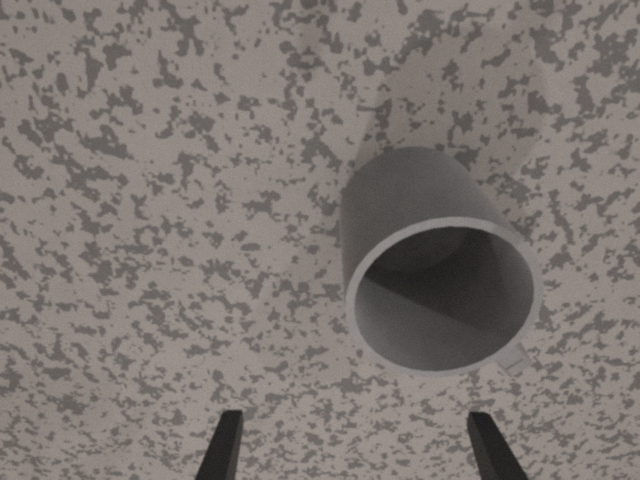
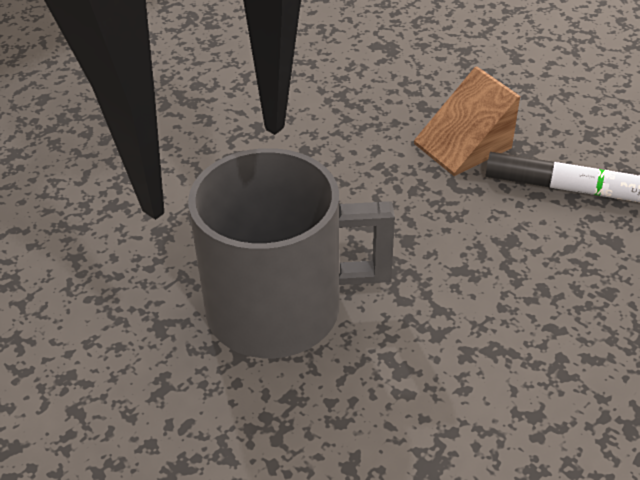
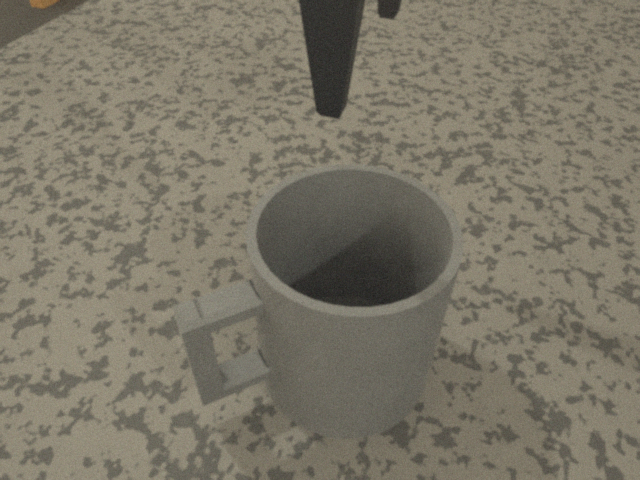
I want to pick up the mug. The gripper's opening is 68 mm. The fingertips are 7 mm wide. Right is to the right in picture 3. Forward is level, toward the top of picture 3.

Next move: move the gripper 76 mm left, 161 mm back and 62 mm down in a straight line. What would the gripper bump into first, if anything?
Nothing
